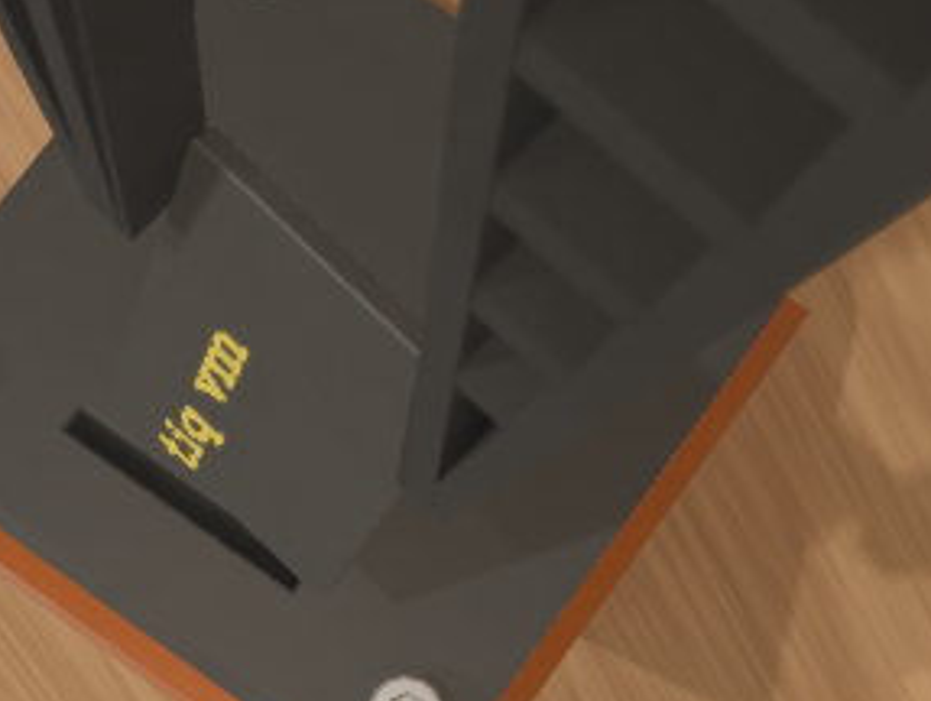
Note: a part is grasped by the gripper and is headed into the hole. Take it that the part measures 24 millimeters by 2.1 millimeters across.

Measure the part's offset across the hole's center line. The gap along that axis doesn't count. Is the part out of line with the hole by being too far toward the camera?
Yes
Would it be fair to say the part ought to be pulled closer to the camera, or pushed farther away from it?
pushed
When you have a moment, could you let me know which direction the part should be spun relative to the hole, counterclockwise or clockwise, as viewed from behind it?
Counterclockwise
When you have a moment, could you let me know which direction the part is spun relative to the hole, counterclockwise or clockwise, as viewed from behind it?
Clockwise
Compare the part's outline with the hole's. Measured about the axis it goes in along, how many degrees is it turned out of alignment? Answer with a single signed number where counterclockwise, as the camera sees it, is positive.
-8 degrees
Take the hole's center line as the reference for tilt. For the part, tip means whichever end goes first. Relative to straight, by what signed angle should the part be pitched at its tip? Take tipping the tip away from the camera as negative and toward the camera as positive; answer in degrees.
-8°
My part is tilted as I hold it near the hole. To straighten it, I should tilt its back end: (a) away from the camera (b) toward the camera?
b
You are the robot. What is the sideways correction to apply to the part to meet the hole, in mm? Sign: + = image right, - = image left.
-3.1 mm
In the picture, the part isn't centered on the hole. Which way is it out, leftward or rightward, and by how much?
Rightward, 3.1 mm
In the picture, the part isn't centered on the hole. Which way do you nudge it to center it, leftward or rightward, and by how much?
Leftward, 3.1 mm
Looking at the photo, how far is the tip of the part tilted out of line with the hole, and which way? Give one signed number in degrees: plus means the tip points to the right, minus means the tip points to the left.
-18°
